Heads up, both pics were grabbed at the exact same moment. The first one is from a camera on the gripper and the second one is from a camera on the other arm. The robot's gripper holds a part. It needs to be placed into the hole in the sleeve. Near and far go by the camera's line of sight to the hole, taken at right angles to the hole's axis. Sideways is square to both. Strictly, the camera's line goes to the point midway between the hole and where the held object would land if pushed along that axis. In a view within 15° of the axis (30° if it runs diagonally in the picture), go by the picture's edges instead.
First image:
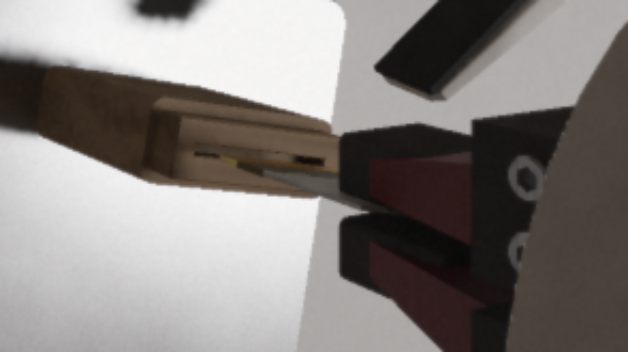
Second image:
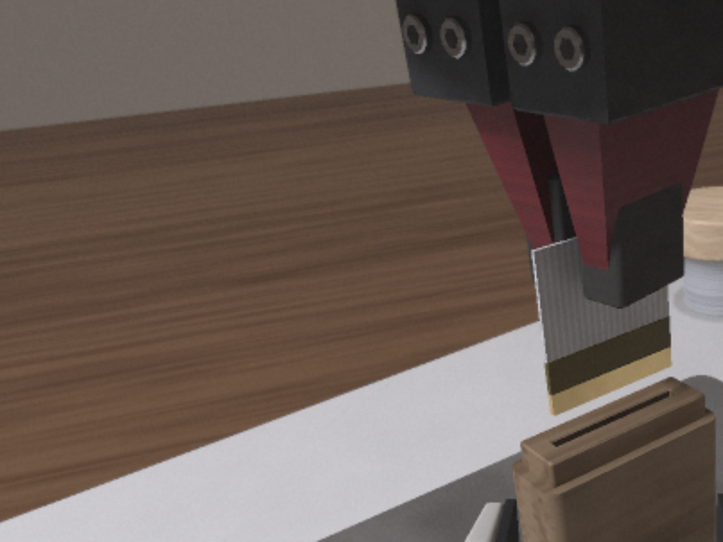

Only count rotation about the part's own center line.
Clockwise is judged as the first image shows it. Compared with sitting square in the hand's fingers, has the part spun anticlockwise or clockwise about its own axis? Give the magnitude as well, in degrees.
11 degrees clockwise

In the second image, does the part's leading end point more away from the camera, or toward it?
away

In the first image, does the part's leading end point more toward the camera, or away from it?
away

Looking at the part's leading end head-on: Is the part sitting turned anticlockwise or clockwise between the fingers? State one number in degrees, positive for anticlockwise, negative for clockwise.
11
